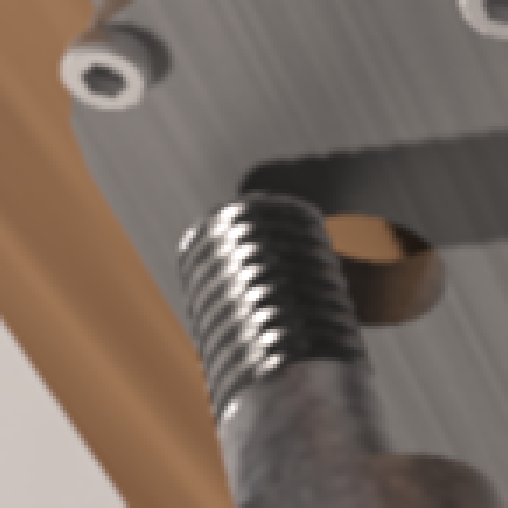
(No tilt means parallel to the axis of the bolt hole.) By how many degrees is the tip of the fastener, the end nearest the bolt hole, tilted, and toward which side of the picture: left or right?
21.3° to the left

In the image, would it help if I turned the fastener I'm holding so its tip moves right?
Yes

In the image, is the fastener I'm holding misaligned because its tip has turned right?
No

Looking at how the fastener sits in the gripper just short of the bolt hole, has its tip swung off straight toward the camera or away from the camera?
Its tip has swung 2.8° away from the camera.

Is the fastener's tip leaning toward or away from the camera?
It's leaning away from the camera.

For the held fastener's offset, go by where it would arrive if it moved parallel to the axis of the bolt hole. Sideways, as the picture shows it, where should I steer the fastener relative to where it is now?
Further right

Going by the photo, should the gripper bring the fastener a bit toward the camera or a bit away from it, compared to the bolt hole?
A bit away from the camera, 3.3 mm.

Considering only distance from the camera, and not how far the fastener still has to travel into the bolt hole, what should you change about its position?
Move it farther from the camera
